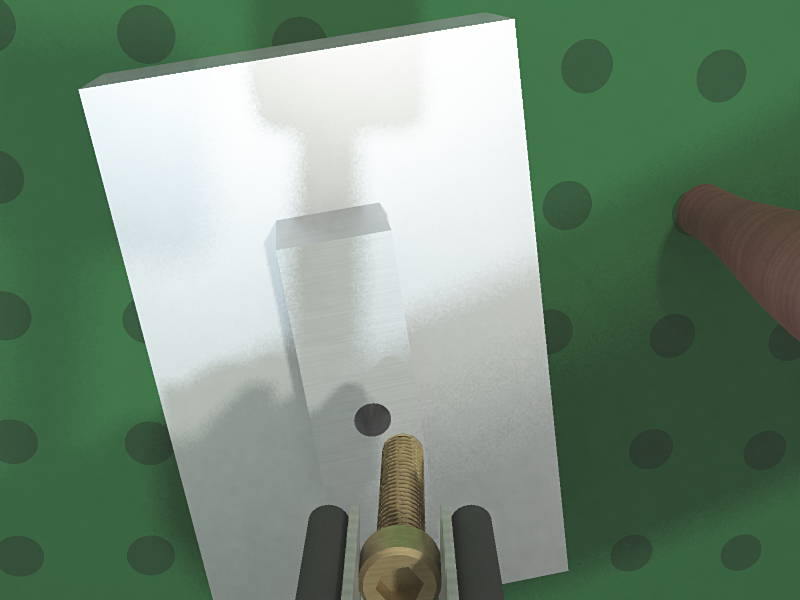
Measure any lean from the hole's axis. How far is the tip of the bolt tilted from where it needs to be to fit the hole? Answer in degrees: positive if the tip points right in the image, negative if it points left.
+8°

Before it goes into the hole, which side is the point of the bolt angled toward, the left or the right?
It's angled toward the right.

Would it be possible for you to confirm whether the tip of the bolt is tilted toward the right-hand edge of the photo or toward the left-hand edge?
It is tilted toward the right-hand edge.

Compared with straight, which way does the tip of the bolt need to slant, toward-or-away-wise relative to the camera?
Toward the camera

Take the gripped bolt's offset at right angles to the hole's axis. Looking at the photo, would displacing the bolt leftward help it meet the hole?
Yes

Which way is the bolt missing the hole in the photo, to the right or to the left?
It's missing it to the right.

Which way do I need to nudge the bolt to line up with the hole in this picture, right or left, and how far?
Left, 5 mm

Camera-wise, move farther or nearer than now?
Farther
